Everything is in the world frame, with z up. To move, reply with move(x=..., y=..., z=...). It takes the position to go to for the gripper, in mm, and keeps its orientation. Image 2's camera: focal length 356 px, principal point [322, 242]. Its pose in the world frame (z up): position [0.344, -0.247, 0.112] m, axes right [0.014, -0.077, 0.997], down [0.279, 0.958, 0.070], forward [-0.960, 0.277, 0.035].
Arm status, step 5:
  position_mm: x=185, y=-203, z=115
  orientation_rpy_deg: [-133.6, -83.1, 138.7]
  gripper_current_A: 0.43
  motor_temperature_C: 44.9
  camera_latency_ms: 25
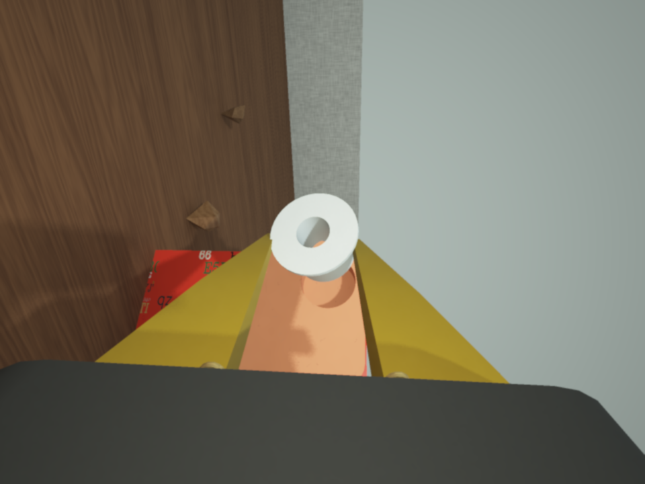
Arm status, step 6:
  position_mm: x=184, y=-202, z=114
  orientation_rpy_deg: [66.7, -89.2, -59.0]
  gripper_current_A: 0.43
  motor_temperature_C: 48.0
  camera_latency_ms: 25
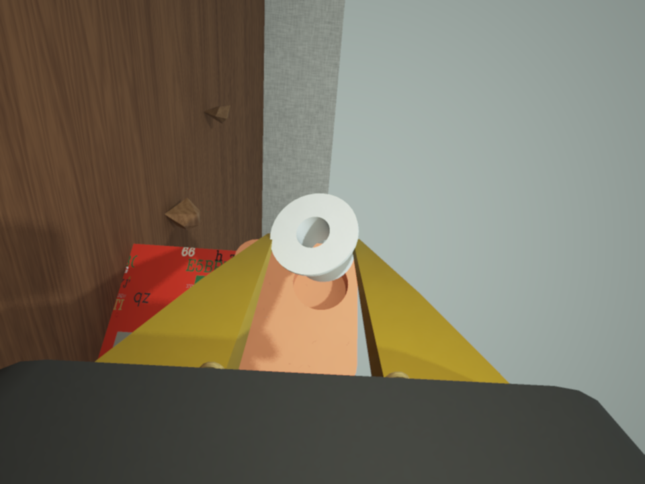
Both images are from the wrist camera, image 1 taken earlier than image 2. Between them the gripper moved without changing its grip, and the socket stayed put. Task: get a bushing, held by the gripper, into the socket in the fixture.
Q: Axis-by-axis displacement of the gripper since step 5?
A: x=-1, y=1, z=-1
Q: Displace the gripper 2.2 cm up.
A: move(x=184, y=-202, z=136)
